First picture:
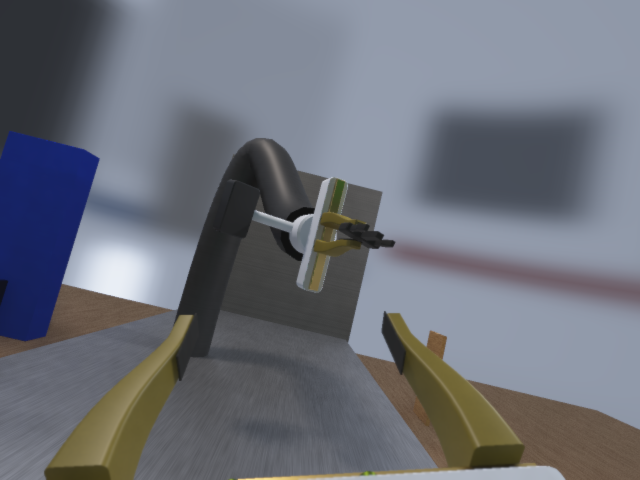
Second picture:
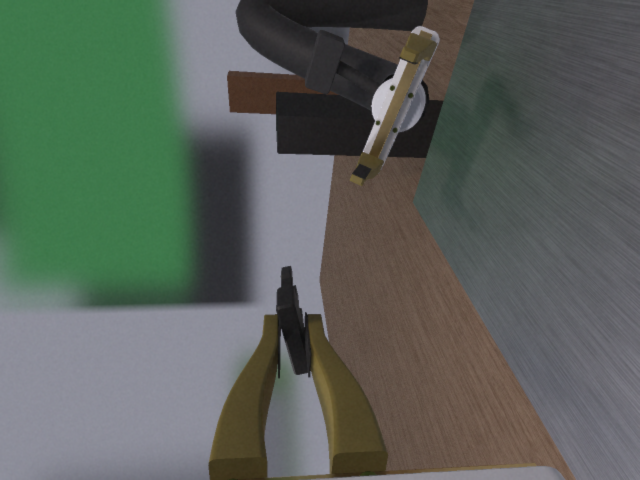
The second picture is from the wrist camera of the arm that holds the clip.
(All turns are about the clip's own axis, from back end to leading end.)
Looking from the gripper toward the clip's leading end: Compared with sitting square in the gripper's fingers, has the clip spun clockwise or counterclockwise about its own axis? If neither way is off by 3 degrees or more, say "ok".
Counterclockwise
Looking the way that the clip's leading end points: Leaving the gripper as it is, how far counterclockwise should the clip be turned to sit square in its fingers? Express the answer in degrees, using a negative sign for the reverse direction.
-14
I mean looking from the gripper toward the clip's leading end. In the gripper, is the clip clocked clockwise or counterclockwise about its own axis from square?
Counterclockwise
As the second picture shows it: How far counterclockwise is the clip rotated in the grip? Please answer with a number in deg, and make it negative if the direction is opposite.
14
